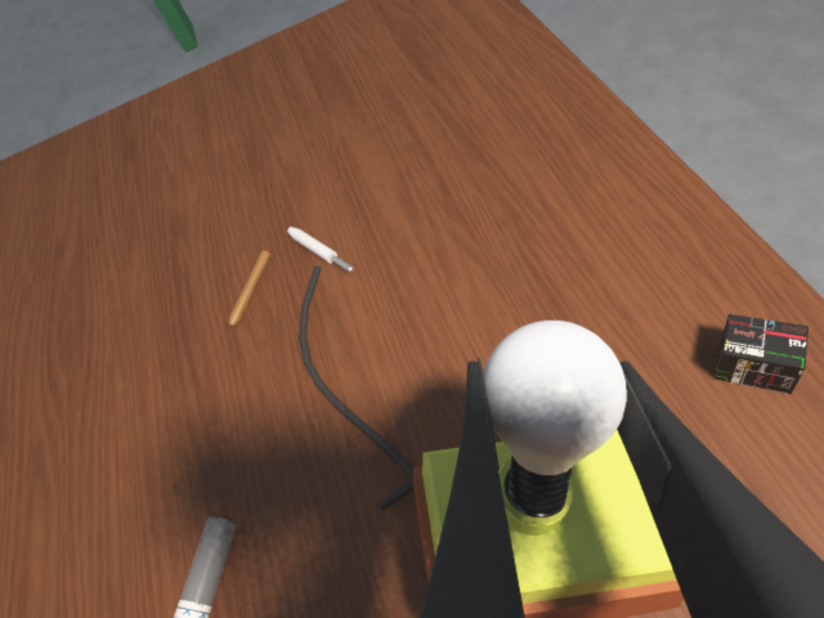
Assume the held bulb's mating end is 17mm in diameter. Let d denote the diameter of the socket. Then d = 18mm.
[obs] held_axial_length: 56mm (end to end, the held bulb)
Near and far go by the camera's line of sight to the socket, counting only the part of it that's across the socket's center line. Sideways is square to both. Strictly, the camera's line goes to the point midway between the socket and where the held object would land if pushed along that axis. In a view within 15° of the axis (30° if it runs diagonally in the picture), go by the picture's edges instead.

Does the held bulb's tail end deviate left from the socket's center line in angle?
Yes
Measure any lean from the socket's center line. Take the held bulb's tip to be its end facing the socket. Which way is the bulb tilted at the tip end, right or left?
Right
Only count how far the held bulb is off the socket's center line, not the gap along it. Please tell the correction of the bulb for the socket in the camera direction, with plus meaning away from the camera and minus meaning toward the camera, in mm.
+4.0 mm
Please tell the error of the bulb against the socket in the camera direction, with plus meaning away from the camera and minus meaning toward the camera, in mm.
-4.0 mm
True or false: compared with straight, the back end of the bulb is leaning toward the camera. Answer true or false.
false
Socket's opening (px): (534, 487)
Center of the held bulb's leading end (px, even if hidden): (536, 496)
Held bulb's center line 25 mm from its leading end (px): (546, 430)
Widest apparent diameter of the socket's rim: 63 px
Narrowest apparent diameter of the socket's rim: 56 px
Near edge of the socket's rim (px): (522, 513)
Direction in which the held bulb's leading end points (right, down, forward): [0.00, 0.86, 0.50]
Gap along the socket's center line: 0.44 cm
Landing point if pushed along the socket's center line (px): (534, 501)
